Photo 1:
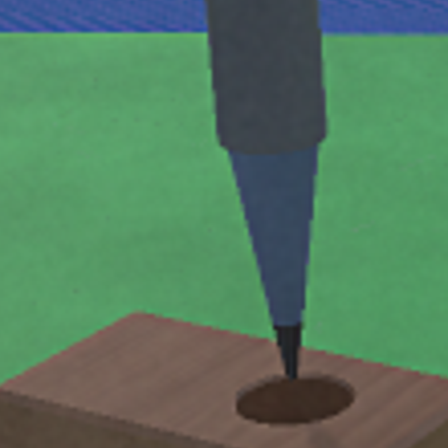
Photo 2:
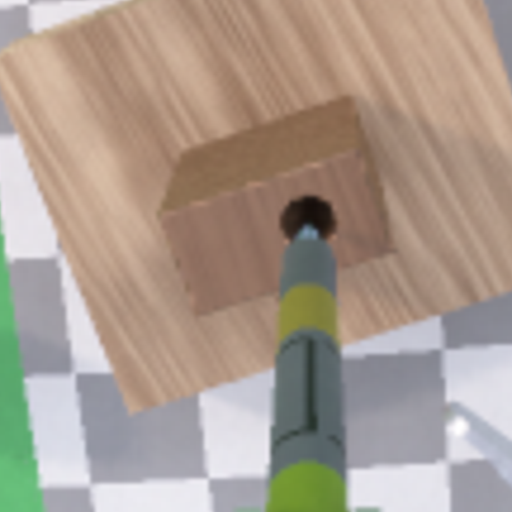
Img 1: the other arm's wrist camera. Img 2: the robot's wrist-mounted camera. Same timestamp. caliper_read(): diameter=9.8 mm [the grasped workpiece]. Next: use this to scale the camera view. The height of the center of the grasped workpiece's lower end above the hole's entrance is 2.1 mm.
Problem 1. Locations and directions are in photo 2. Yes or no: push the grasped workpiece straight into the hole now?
Yes. It's lined up and straight, so guide it straight in.
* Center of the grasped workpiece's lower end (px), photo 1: (292,377)
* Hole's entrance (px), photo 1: (293,398)
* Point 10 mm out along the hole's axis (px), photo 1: (285,298)
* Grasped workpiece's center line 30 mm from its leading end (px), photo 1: (266,64)
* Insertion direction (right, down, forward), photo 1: [0.06, 0.93, 0.37]
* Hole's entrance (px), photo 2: (308,222)
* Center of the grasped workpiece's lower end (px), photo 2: (308,225)
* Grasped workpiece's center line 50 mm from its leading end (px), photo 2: (308,311)
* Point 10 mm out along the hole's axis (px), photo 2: (308,237)
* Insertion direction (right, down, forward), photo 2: [-0.01, -0.26, 0.96]
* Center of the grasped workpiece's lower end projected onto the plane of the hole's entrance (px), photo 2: (308,222)
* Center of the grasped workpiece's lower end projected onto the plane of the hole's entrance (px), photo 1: (293,398)
